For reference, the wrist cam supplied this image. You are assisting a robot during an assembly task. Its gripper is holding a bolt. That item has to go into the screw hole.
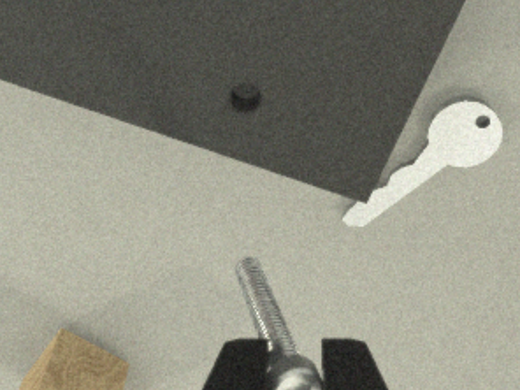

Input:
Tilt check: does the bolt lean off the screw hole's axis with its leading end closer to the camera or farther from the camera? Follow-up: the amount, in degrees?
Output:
9.0° farther
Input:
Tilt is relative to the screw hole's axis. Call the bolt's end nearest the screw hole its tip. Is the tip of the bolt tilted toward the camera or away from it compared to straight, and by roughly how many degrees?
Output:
Away from the camera, 9.0°
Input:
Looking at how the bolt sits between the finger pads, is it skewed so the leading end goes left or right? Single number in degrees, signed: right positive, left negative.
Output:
-14.3
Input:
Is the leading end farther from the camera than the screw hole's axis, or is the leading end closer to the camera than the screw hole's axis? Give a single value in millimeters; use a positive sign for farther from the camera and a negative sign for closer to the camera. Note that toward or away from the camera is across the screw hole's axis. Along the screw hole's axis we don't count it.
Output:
+30.4
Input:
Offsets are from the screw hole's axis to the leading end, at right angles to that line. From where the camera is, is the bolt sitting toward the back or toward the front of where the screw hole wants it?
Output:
back
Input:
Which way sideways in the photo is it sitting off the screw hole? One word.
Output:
right
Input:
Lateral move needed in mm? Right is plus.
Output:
-4.0 mm
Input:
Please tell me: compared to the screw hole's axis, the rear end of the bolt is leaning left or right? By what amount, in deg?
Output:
13.4° right
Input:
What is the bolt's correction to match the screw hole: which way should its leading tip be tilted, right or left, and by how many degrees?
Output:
Right, 13.4 degrees
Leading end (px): [247, 268]
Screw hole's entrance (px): [245, 98]
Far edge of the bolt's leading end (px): [247, 280]
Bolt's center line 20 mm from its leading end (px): [268, 320]
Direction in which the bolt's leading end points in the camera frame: [-0.25, -0.21, 0.95]
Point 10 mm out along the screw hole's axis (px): [242, 120]
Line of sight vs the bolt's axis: 31.2°
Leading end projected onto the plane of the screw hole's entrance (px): [251, 217]
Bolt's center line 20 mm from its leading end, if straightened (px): [242, 334]
